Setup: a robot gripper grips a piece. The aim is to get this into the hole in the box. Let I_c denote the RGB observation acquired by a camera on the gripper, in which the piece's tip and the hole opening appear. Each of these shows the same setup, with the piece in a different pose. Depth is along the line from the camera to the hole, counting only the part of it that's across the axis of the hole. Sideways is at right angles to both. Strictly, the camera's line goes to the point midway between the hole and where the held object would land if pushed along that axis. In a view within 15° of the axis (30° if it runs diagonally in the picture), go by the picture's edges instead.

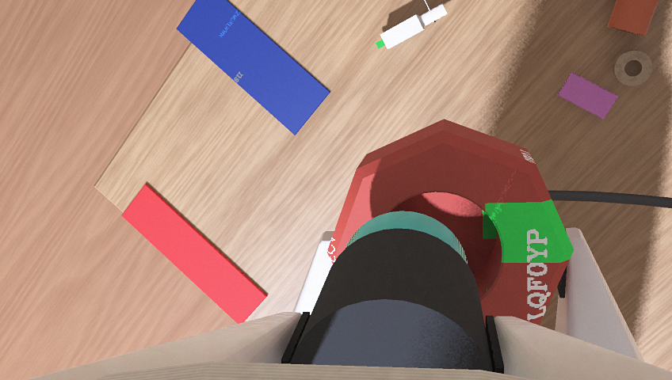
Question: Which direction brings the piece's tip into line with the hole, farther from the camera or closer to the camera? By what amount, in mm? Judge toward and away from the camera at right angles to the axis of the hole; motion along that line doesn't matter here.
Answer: Closer, 1 mm
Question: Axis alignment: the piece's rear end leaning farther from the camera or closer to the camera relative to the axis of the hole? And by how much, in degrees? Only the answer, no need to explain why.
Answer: 0°
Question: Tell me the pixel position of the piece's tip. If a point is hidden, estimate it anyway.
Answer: x=404, y=270
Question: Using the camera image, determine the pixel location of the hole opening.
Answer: x=437, y=253

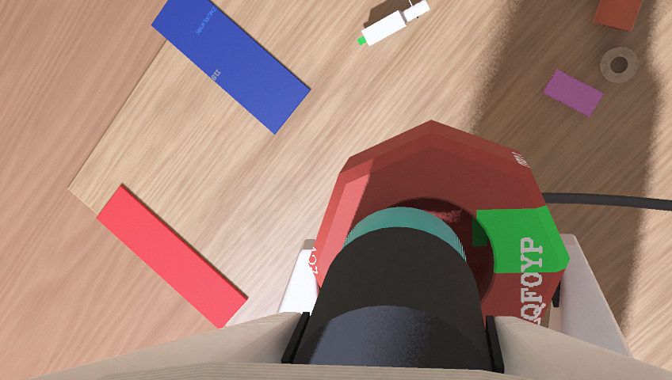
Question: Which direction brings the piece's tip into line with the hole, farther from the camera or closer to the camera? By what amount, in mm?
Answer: Closer, 1 mm
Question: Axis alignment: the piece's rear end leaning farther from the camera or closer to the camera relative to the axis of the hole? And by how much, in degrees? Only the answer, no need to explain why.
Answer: Farther, 1°
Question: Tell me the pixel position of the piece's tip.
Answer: x=402, y=265
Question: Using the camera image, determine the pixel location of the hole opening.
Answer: x=425, y=264

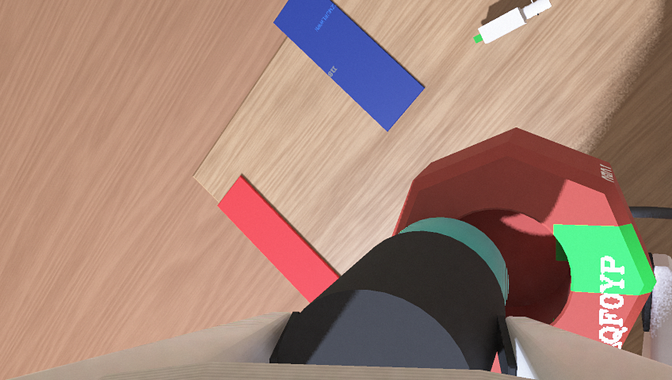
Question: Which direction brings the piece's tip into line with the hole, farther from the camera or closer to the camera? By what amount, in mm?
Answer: Closer, 5 mm
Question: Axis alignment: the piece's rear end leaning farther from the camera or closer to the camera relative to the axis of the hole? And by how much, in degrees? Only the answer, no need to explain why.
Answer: Closer, 2°
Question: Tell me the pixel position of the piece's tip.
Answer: x=444, y=277
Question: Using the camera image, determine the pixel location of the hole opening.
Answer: x=498, y=276

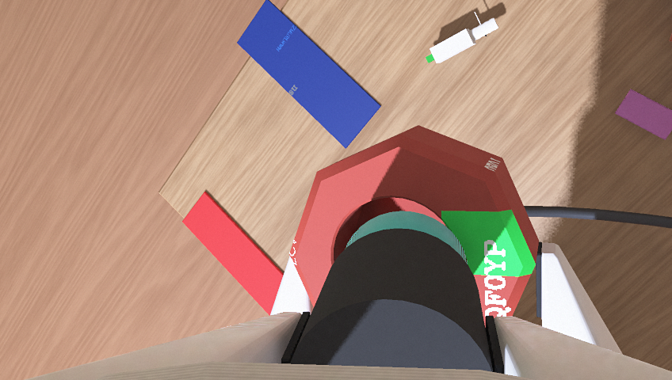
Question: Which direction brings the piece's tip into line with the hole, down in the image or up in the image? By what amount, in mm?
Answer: 0 mm
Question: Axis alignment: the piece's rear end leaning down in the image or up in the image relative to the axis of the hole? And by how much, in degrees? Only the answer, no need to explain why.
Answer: Down, 2°
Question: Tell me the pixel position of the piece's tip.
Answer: x=404, y=270
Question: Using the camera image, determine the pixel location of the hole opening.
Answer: x=394, y=261

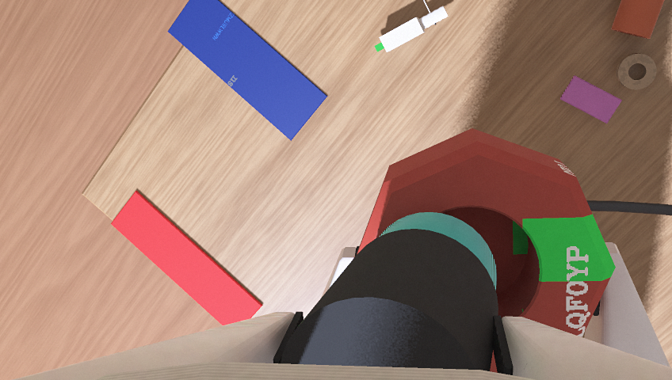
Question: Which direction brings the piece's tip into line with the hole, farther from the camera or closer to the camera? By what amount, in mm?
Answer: Farther, 2 mm
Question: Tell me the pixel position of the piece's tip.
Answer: x=432, y=271
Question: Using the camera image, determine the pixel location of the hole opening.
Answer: x=470, y=272

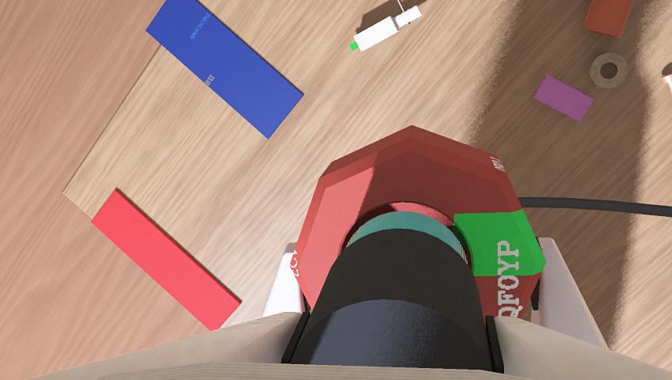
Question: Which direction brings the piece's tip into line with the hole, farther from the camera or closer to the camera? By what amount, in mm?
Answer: 0 mm
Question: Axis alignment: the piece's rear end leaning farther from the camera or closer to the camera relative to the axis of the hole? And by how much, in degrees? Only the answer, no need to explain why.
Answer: 0°
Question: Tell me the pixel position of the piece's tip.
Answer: x=404, y=270
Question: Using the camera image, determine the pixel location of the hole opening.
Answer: x=404, y=267

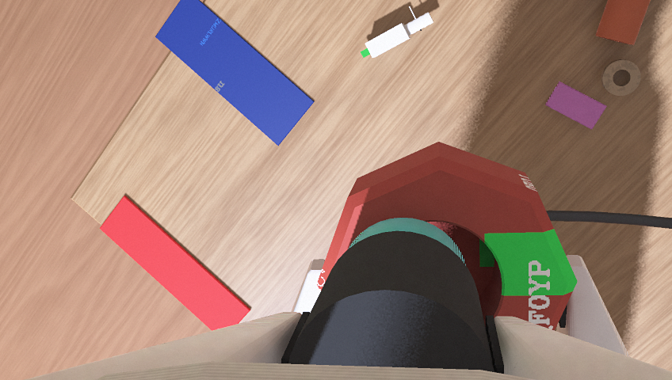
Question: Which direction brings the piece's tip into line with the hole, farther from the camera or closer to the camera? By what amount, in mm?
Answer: Farther, 2 mm
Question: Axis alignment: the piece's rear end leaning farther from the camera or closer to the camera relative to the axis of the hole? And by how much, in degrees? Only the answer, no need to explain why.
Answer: Closer, 3°
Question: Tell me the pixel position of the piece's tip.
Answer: x=403, y=277
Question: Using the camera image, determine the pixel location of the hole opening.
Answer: x=434, y=286

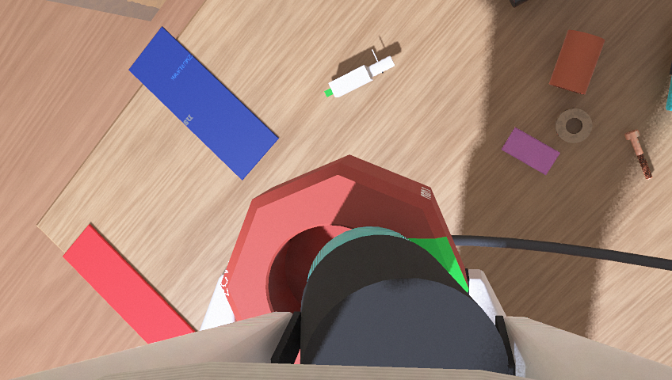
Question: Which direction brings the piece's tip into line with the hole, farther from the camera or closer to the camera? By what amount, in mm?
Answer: Farther, 5 mm
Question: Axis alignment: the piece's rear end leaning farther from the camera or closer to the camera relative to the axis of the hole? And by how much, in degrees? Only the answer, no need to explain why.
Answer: Closer, 6°
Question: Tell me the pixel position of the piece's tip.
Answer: x=369, y=286
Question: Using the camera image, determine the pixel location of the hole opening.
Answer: x=331, y=289
